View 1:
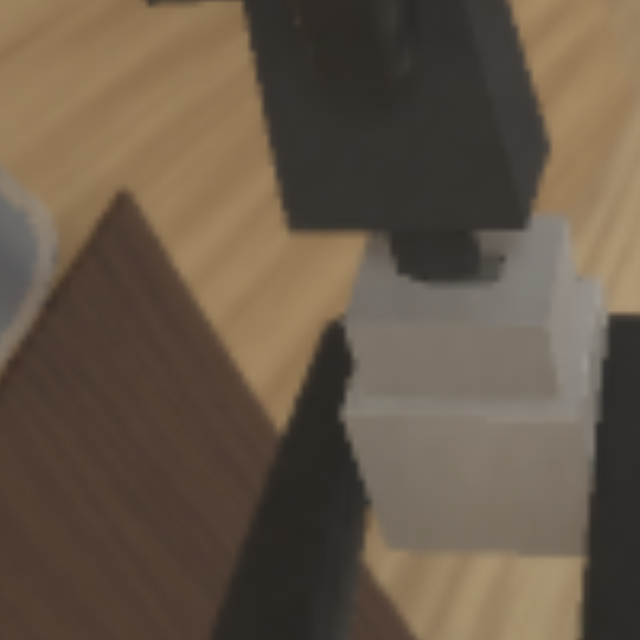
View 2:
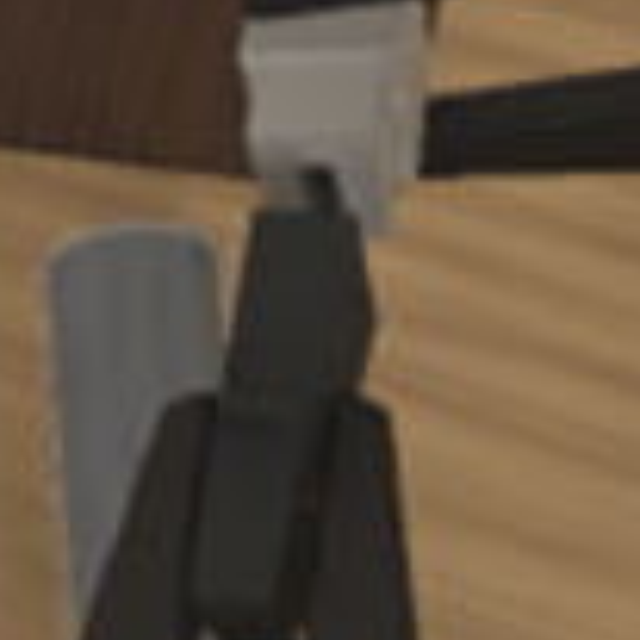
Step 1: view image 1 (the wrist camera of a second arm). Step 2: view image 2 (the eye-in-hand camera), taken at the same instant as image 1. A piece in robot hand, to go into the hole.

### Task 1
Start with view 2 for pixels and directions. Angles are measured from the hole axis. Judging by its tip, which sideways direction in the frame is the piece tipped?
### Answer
Right
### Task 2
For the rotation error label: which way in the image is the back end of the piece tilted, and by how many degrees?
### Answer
Left, 4°
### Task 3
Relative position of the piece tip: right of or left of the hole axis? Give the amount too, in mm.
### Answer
1.2 mm right
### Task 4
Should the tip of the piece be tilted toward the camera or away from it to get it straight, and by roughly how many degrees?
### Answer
Away from the camera, 4°
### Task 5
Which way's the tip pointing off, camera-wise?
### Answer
Toward the camera.
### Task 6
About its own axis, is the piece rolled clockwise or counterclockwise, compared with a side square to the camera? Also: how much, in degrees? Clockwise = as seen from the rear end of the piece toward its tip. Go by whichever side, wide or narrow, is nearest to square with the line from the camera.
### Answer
Can't tell exactly from this view: probably between 3 degrees clockwise and 32 degrees counterclockwise. A closer look or another angle would help.
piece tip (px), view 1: [440, 266]
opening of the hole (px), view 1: [456, 267]
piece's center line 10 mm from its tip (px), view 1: [409, 146]
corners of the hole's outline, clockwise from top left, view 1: [414, 252], [506, 252], [499, 283], [407, 283]
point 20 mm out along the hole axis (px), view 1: [406, 33]
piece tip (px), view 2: [332, 204]
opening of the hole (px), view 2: [320, 187]
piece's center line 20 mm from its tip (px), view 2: [287, 410]
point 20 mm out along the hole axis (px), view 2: [293, 386]
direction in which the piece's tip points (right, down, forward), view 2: [0.08, -0.88, 0.48]
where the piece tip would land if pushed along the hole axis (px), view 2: [333, 193]
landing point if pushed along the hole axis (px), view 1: [442, 278]
